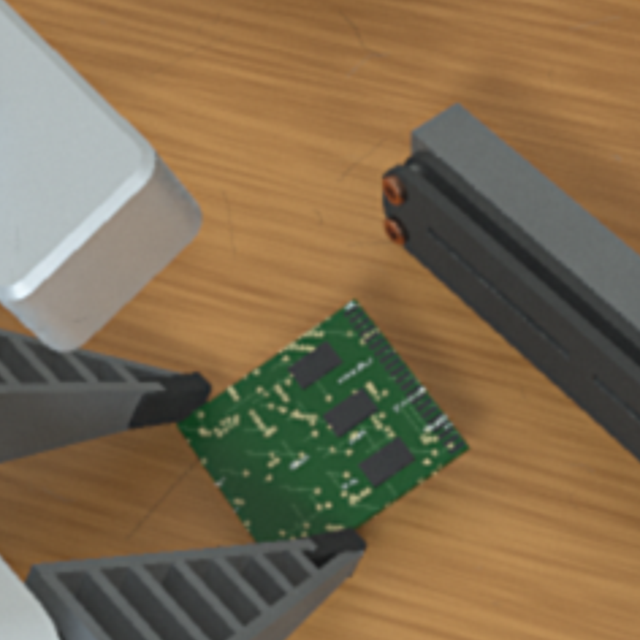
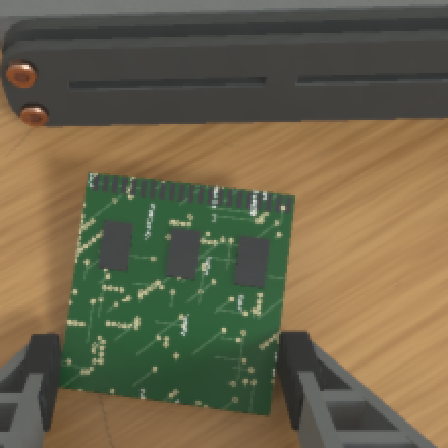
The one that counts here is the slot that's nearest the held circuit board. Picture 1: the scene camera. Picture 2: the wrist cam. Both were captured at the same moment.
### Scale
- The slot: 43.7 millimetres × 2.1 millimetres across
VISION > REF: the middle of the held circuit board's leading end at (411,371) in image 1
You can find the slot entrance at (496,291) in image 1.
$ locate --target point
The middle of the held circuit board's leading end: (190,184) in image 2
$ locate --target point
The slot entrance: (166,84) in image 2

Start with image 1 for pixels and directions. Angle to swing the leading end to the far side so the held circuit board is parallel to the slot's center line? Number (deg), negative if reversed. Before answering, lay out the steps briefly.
If it were straight, the held circuit board would be seen about 68° from end-on
It's seen about 86° from end-on
Its tail end leans 86 - 68 = 18° to the far side, so its leading end points to the near side
So: 18
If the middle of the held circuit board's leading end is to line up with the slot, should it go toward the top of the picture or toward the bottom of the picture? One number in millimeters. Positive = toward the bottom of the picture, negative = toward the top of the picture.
-4.1
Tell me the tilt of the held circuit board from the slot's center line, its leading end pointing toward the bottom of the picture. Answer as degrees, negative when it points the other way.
-1
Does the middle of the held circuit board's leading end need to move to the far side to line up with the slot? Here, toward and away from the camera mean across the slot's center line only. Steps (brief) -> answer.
Image 1: leading end at (411,371), slot at (496,291)
Image 2: leading end at (190,184), slot at (166,84)
Let g be the gap along the axis, d the offset away from image 1's camera, and s the offset downward in image 1
s ≈ 4.1 mm
In image 1 it looks 23.1 mm out along the axis: 0.91 g + 0.42 d = 23.1
In image 2 it looks 4.8 mm across the axis (right is positive): -0.52 d + 0.85 s = 4.8
Solving: g = 26.6 mm, d = -2.5 mm
So: Yes
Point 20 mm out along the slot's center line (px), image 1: (421,340)
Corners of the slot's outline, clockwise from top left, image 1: (427,226), (568,352), (567,358), (427,233)
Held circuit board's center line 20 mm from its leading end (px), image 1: (330,428)
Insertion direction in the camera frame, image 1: [0.79, -0.51, 0.33]
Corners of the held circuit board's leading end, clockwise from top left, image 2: (89,172), (294,195), (292,197), (90,174)
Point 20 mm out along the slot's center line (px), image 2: (167,158)
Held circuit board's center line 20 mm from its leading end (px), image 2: (178,278)
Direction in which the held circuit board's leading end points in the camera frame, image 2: [0.13, -0.99, 0.07]
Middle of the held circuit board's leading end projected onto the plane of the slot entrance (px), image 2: (187,83)
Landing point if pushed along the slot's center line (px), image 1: (511,304)
